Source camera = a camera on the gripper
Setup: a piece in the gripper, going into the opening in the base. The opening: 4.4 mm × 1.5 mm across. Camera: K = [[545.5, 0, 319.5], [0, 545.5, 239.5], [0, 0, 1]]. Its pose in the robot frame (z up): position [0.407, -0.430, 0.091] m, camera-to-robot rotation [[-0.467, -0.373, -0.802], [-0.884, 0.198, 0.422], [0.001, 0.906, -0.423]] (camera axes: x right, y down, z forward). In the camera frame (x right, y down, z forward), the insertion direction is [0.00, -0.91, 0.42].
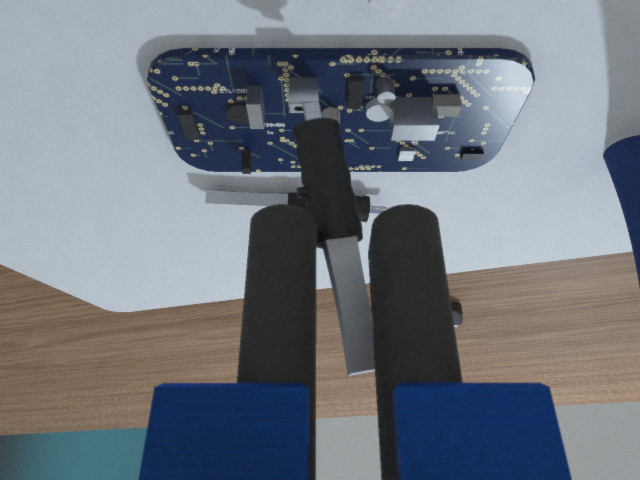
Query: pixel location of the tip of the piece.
[310, 103]

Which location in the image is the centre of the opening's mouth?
[303, 108]

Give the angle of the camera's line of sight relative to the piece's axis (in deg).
58°

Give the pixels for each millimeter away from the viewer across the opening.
2.8

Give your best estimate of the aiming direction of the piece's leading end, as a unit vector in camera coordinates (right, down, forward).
[-0.18, -0.93, 0.31]

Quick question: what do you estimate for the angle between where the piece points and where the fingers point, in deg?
18°

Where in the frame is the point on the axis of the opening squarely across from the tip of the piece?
[303, 112]

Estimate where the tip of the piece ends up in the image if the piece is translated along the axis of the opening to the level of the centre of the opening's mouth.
[310, 99]

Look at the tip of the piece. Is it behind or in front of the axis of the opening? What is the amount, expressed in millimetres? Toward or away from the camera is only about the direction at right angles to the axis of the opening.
In front, 3.1 mm

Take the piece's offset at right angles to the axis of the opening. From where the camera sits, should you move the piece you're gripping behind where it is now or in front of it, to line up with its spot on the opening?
Behind

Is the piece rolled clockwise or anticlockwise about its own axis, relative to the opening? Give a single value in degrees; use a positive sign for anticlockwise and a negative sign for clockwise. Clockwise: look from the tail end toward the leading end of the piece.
-6

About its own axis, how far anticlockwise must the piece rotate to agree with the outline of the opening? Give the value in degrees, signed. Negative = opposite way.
6

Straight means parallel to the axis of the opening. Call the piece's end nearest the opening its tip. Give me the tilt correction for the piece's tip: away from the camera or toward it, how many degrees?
Away from the camera, 6°

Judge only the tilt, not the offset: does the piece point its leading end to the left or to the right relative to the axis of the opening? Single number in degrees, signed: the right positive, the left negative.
-11

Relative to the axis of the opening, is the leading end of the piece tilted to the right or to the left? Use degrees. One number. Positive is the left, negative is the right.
11

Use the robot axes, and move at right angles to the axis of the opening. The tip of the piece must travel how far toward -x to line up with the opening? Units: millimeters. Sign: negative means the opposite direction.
1.9

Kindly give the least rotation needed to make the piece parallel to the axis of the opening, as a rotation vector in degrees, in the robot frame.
[-6, 11, 0]

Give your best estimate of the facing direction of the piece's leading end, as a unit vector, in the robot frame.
[0.19, 0.11, -0.98]

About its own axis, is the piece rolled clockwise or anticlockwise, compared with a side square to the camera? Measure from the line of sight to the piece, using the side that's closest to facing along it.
Clockwise
